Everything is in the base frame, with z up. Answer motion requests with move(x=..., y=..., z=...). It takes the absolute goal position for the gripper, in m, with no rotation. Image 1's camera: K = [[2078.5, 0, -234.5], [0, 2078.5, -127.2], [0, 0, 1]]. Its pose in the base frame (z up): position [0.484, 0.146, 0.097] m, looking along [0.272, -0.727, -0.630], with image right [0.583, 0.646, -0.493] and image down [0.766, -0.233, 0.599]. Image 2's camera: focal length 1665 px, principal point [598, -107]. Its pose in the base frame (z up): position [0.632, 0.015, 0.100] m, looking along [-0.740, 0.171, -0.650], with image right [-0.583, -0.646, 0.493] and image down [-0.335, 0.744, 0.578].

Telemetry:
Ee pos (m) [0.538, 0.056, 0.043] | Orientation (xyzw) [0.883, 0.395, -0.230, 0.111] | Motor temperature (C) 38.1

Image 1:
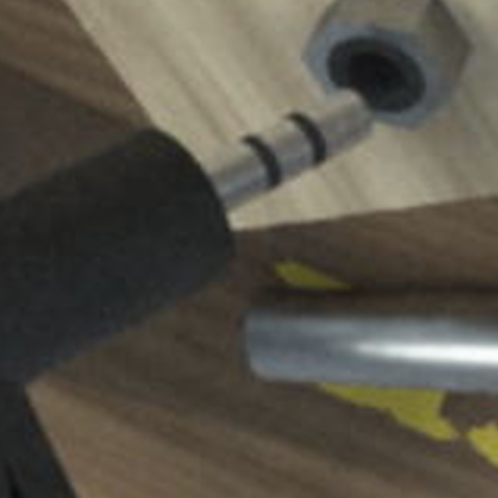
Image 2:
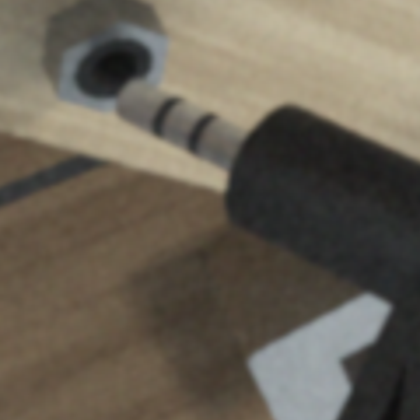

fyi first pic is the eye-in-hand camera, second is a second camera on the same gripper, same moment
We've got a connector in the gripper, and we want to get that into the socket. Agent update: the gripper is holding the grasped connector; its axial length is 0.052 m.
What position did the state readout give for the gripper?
[0.538, 0.056, 0.043]

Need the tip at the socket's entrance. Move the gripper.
move(x=0.538, y=0.056, z=0.040)

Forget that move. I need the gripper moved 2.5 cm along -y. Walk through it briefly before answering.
Now at [0.538, 0.056, 0.043]
Move by [0.000, -0.025, 0.000]
x: 0.538 + 0.000 = 0.538
y: 0.056 - 0.025 = 0.031
z: 0.043 + 0.000 = 0.043
Final answer: move(x=0.538, y=0.031, z=0.043)

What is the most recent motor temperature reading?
38.1 C
